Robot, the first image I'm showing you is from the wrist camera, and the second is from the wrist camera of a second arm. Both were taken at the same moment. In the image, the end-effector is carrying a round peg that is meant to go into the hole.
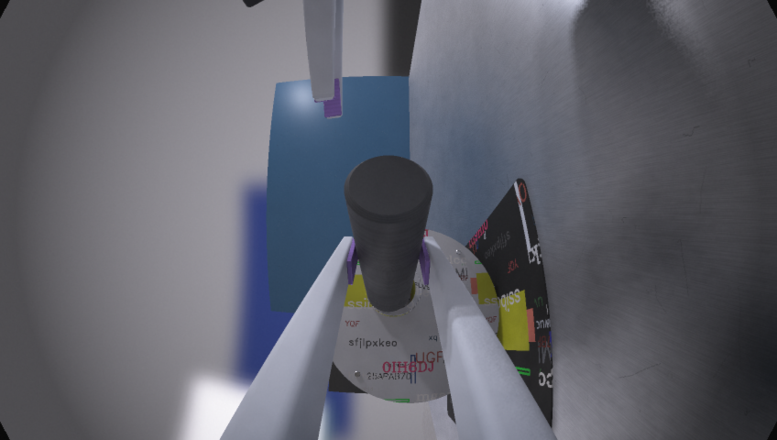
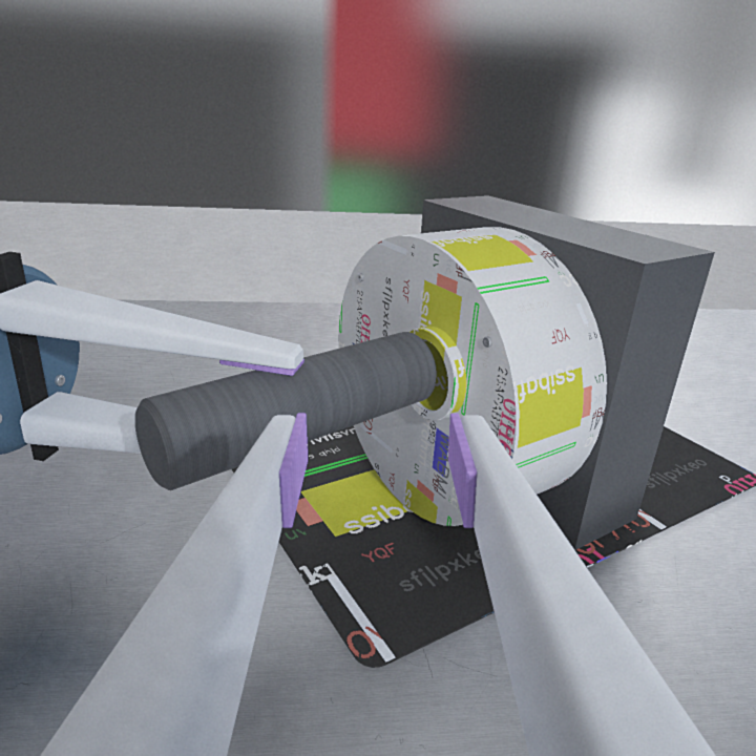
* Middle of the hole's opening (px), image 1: x=393, y=287
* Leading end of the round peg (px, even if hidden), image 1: x=388, y=291
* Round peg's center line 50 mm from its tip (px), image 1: x=388, y=263
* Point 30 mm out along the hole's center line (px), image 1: x=394, y=277
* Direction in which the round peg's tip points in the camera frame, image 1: [0.00, 0.55, 0.84]
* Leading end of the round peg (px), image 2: x=413, y=365
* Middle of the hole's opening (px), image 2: x=424, y=375
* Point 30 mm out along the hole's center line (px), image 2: x=367, y=389
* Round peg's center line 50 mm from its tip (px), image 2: x=320, y=394
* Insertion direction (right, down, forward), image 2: [0.84, -0.20, 0.51]
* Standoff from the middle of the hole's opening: 3.7 mm
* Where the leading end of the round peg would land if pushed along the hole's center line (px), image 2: x=420, y=364
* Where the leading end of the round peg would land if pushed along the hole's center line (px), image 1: x=388, y=292
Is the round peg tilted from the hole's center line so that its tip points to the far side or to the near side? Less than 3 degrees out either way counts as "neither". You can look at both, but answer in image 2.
Far side
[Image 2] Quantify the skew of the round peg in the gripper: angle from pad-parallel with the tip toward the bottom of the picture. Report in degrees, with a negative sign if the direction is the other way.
0.0
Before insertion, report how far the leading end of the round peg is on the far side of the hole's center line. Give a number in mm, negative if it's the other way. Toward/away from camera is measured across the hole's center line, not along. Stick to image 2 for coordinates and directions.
1.2
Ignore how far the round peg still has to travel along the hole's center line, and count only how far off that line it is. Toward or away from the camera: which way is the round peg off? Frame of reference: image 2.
Away from the camera
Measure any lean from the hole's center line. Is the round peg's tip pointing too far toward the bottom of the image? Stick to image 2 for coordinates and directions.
No
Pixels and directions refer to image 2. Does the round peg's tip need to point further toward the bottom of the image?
Yes
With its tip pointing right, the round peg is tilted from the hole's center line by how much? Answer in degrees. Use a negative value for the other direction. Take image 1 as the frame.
0.5
